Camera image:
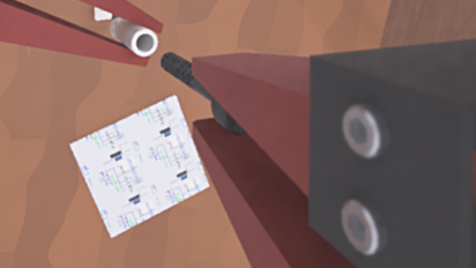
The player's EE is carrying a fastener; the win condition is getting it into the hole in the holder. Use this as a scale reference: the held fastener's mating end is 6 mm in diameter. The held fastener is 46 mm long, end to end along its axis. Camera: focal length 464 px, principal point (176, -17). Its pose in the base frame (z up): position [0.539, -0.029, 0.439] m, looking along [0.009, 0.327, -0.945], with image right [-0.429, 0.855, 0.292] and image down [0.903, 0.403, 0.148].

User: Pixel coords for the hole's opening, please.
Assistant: (145, 42)
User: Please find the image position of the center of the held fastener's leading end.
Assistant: (168, 61)
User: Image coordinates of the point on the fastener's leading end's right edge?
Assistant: (177, 60)
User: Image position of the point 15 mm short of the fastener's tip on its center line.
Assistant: (189, 73)
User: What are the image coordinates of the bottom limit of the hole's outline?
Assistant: (145, 52)
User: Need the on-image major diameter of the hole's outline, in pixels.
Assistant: 20 px
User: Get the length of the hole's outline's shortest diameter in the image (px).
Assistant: 18 px
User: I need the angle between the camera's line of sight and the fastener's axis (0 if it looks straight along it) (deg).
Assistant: 25°
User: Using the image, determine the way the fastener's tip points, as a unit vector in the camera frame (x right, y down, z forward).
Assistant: [-0.38, -0.07, 0.92]
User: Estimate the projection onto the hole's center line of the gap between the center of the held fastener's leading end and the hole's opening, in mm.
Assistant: 24.6 mm
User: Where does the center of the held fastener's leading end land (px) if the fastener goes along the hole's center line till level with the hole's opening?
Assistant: (145, 46)
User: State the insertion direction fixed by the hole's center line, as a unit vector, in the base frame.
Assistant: [0.11, -0.01, -0.99]
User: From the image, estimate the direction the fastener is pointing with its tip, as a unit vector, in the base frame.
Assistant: [0.10, -0.05, -0.99]
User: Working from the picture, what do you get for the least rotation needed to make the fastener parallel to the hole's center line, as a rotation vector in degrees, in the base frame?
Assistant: [2, 0, 0]
